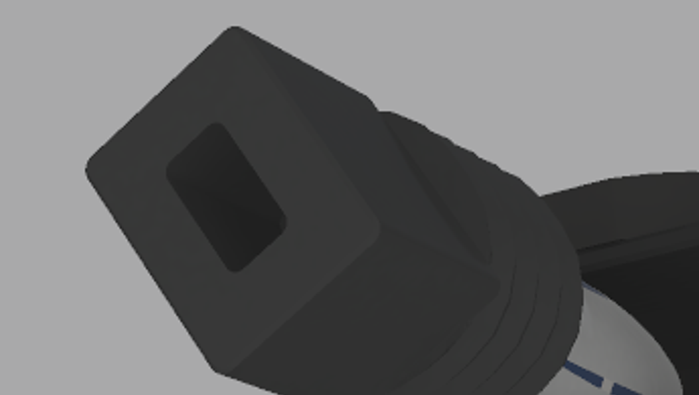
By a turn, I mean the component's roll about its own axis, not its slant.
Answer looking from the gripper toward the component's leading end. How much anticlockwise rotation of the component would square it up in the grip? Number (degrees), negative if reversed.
29
